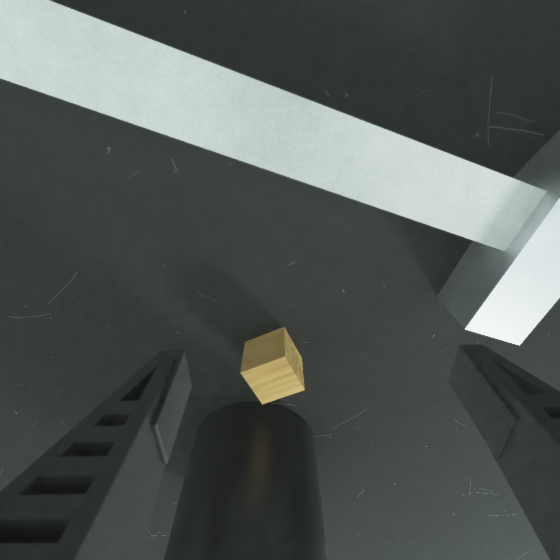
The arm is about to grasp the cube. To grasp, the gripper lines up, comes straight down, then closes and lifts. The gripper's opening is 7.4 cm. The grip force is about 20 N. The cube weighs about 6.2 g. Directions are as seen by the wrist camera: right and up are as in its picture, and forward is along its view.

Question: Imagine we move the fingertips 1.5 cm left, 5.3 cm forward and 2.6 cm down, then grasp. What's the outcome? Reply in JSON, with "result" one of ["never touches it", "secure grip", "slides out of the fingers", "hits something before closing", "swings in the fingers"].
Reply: {"result": "never touches it"}
